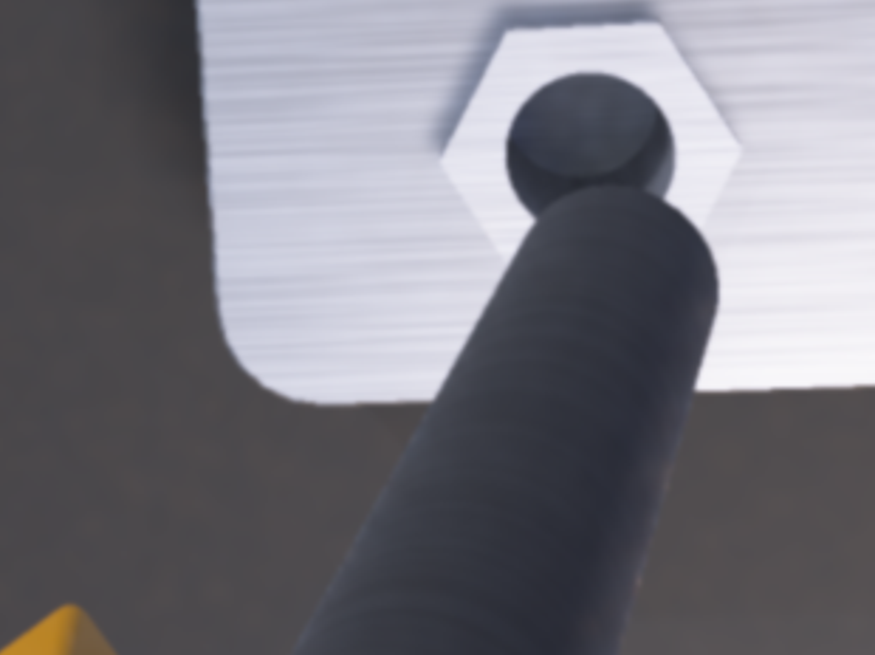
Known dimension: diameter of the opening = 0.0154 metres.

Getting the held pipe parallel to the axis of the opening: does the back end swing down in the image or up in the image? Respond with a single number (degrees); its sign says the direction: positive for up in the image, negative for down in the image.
3

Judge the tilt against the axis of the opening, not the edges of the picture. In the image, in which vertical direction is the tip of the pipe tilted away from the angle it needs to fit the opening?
Up
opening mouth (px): (590, 155)
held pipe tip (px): (616, 285)
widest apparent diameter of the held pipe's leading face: 209 px
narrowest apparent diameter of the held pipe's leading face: 194 px
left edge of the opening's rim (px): (504, 154)
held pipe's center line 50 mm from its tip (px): (508, 542)
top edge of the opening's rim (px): (591, 71)
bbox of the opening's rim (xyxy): [504, 71, 676, 239]

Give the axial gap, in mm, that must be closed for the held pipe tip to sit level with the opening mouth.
Unclear when looking along the axis: about 39 to 66 mm. A look from the side would help.
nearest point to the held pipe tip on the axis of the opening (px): (616, 286)
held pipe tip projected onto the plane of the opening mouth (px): (589, 155)
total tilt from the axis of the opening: 10°
